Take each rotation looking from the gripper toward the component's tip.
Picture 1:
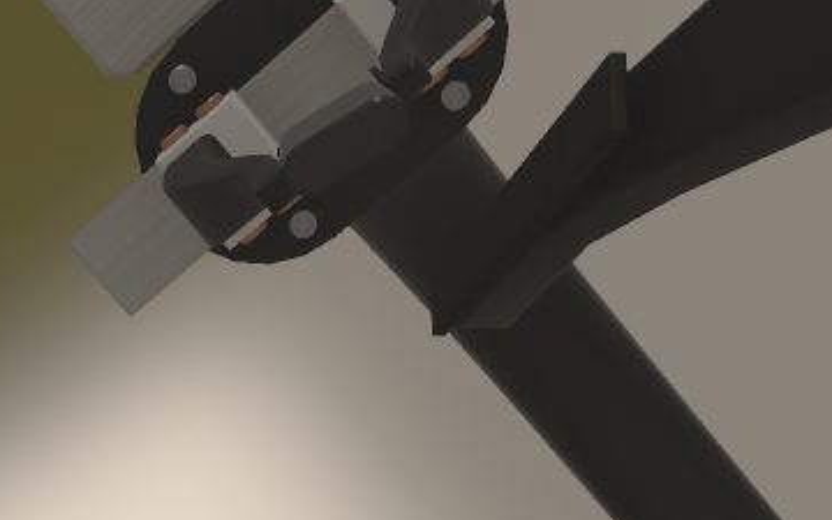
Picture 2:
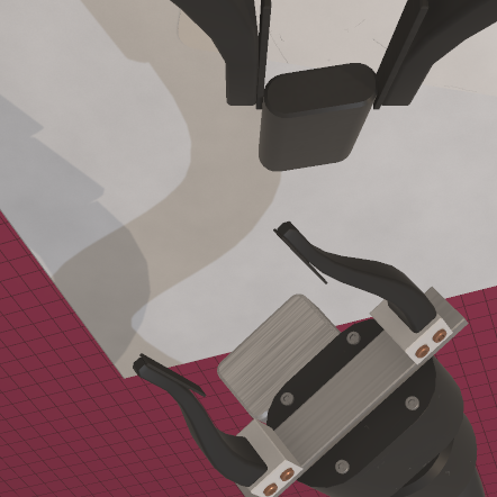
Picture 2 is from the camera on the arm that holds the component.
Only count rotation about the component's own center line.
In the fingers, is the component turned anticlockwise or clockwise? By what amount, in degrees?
Anticlockwise, 9°
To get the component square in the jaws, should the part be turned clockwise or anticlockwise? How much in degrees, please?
Clockwise, 9°
